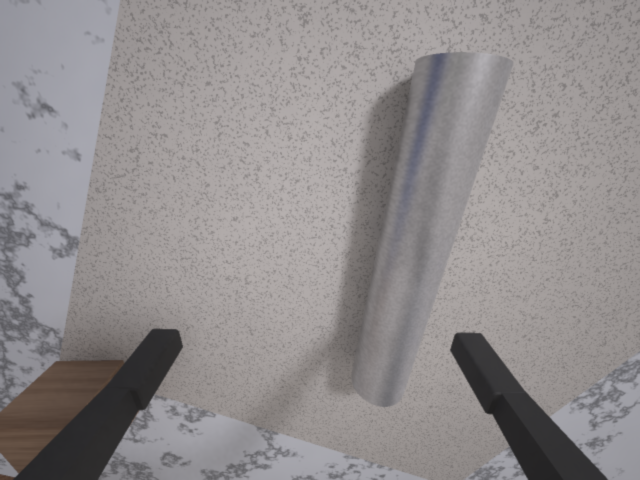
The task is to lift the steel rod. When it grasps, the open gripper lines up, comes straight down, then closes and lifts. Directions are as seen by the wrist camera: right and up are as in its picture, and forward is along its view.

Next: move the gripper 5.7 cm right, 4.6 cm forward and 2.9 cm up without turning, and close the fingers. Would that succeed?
Yes.

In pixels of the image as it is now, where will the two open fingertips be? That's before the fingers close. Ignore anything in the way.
(329, 255) and (514, 258)
